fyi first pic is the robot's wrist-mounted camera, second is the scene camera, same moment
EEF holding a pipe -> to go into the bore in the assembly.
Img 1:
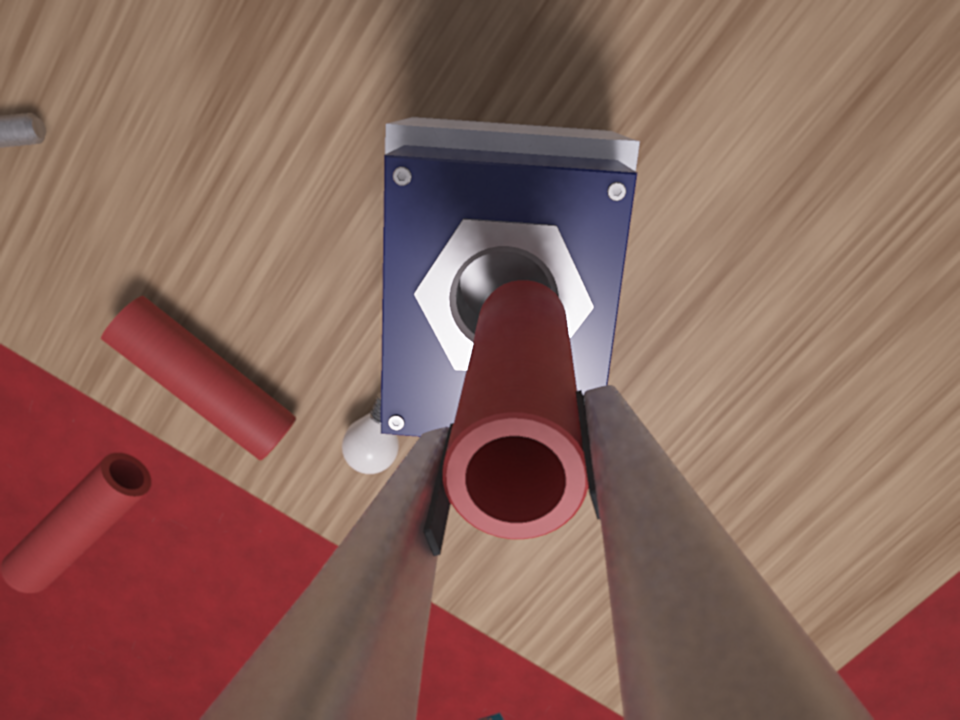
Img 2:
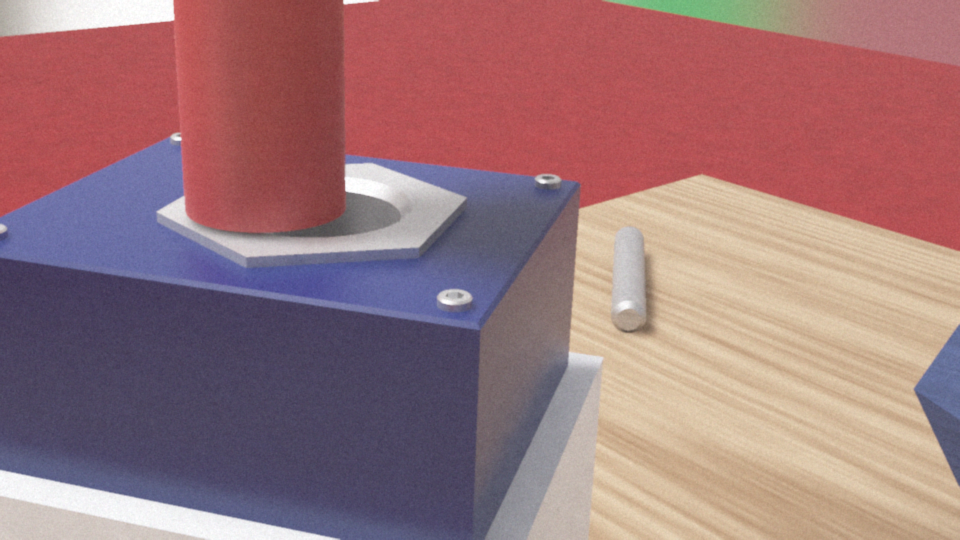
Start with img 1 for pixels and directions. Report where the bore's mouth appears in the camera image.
(503, 300)
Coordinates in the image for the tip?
(523, 323)
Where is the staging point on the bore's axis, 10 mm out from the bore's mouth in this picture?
(503, 310)
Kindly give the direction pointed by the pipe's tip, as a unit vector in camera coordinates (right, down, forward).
[0.07, -0.37, 0.93]
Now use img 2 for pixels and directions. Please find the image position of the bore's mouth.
(316, 204)
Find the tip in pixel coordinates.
(266, 207)
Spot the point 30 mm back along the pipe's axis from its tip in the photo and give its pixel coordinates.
(260, 30)
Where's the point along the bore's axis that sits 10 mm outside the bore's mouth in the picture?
(315, 149)
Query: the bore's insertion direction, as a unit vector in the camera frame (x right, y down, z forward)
[-0.03, 0.93, 0.37]
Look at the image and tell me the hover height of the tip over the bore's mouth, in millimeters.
1 mm
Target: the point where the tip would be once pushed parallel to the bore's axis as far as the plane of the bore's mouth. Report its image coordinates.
(266, 211)
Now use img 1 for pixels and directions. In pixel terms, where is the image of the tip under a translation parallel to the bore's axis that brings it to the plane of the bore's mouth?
(523, 322)
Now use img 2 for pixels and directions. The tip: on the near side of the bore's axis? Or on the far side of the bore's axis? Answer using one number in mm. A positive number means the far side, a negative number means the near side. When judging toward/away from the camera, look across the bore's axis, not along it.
-3
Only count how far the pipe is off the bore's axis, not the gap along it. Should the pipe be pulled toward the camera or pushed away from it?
pushed
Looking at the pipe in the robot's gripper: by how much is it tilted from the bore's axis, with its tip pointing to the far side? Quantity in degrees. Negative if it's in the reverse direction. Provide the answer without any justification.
-2
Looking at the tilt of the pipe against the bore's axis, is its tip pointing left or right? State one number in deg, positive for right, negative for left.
0
